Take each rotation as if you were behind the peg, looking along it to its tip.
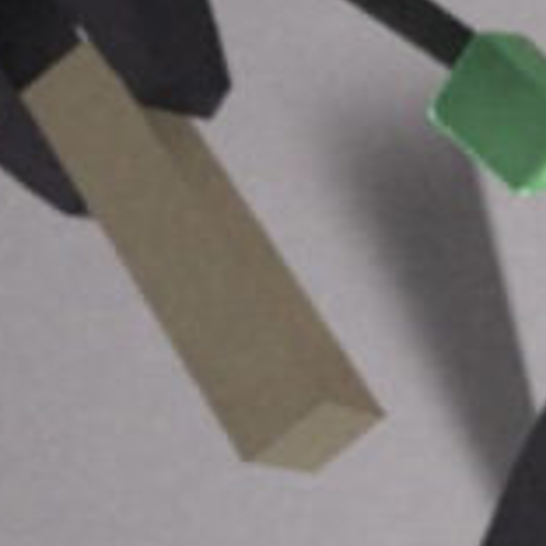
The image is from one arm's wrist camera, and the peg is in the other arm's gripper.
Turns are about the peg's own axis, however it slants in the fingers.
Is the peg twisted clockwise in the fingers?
no
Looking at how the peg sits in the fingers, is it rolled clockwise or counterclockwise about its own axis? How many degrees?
counterclockwise, 20.2°
